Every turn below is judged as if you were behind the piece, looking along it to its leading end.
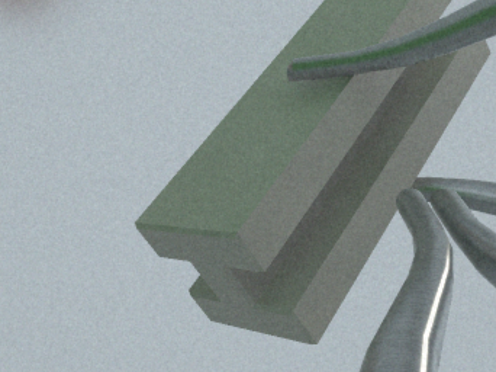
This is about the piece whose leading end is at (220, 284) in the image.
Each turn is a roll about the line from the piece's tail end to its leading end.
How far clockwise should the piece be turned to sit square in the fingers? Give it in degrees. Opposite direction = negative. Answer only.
-17
